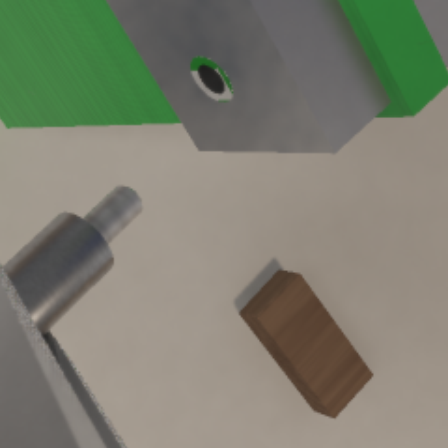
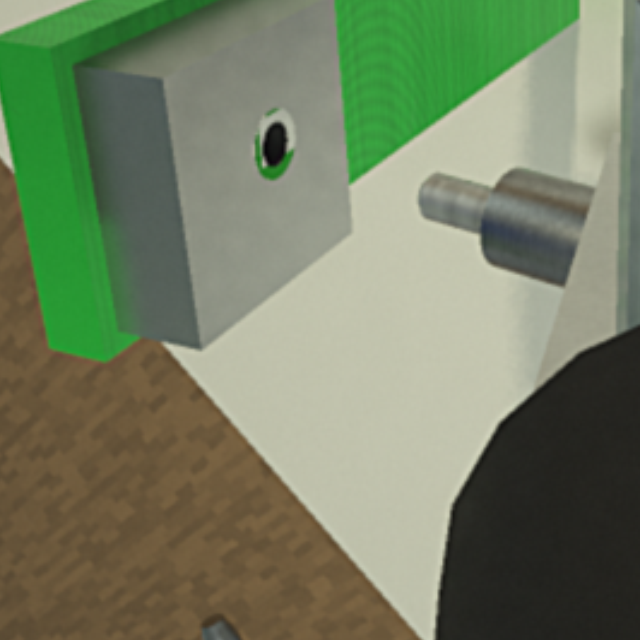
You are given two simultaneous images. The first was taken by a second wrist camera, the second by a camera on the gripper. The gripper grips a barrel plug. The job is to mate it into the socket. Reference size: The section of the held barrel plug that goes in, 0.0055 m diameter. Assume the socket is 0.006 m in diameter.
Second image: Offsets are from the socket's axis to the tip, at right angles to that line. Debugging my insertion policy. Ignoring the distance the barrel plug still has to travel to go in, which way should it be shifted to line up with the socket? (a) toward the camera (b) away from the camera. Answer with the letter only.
b

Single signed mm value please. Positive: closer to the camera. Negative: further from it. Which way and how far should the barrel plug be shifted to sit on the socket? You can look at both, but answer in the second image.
-10.2

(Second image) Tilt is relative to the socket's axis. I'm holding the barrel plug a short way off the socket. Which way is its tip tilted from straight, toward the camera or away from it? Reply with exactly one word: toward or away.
away

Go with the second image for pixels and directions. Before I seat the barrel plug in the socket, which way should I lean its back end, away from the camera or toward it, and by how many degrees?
Away from the camera, by 7 degrees.

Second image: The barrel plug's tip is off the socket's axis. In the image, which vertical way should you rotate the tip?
Down

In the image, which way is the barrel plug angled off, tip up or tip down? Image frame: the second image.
Tip up

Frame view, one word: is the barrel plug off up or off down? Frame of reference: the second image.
down
